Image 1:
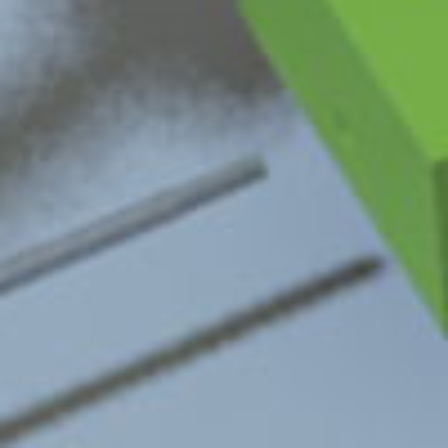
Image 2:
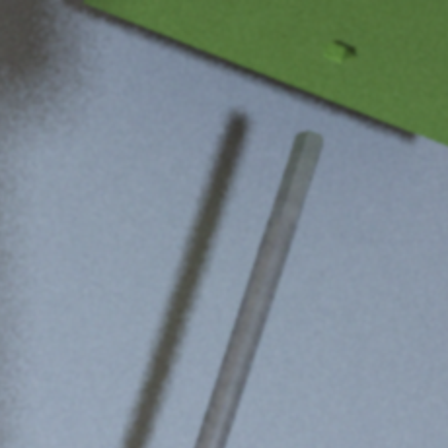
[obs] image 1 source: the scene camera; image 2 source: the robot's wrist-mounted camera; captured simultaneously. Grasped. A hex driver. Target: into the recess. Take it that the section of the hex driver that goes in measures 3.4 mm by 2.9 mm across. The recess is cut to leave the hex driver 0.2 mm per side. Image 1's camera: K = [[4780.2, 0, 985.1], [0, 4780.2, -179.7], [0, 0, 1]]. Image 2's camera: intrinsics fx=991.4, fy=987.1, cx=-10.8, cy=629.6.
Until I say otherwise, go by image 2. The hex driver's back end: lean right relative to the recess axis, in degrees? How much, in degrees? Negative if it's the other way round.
0.6

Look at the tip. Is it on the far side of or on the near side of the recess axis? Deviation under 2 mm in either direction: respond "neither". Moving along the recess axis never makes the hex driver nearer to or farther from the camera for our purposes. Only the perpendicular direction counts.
neither

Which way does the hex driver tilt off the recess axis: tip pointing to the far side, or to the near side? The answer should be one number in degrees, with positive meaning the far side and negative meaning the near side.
0.4
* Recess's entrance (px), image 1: (342, 130)
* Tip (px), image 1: (262, 165)
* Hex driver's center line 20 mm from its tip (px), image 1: (90, 240)
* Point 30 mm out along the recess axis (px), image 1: (85, 241)
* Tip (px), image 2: (310, 137)
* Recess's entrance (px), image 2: (339, 51)
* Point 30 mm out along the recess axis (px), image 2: (250, 317)
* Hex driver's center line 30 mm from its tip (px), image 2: (225, 398)
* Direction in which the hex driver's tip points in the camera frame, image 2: [0.30, -0.95, -0.08]
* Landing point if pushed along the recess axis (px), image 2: (339, 52)
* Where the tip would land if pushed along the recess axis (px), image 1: (342, 130)
